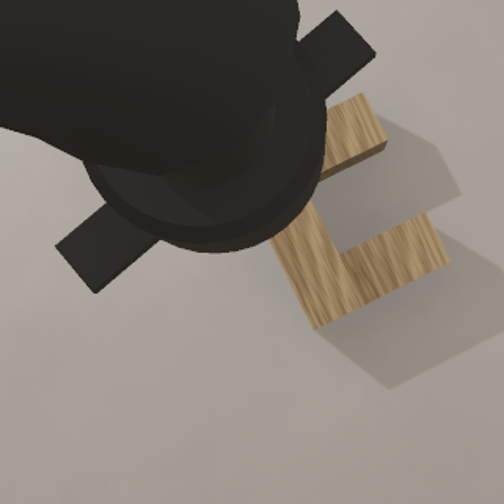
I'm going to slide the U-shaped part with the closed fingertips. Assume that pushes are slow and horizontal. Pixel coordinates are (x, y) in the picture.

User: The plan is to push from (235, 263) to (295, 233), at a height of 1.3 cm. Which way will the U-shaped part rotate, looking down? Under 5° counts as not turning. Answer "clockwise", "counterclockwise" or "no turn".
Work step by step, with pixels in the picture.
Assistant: In the picture, it goes mostly right.
The center of mass is at (329, 216).
The push's line passes through the center of mass.
Pushing right, through the center of mass, slides it with almost no turn.
Answer: no turn
